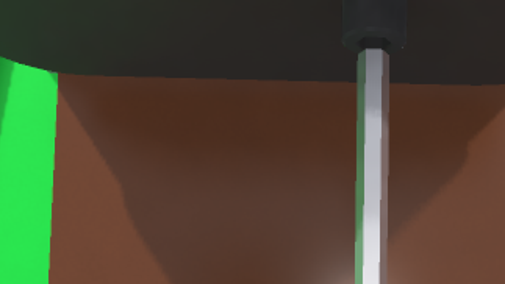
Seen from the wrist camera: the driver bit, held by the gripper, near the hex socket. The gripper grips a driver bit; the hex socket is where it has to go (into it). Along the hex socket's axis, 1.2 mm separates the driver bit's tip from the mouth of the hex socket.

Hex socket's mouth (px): (374, 44)
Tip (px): (373, 53)
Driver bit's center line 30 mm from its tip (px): (370, 277)
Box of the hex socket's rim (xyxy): [357, 37, 390, 50]
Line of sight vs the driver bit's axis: 68°
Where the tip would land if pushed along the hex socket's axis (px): (373, 44)

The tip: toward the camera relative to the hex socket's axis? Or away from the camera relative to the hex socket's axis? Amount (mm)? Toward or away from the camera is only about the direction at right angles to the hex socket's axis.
Away, 0.2 mm

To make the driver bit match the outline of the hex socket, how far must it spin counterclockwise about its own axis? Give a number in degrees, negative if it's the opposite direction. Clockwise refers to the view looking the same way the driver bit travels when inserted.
0

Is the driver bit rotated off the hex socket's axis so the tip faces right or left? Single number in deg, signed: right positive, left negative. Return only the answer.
0
